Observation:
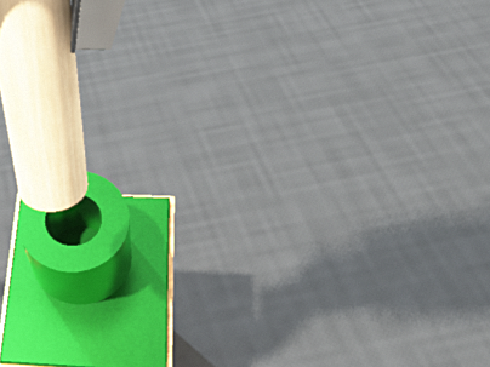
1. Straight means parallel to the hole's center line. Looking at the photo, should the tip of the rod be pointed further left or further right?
It should be pointed further right.
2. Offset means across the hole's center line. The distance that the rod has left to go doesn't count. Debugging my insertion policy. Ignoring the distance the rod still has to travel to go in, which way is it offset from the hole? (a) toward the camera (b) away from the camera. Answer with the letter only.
a
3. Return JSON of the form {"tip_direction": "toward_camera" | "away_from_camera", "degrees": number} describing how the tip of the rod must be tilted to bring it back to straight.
{"tip_direction": "away_from_camera", "degrees": 17}
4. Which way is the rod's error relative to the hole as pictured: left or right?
Left
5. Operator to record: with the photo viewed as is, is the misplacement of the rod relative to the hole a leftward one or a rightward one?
Leftward
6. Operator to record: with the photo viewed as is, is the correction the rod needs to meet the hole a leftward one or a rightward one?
Rightward
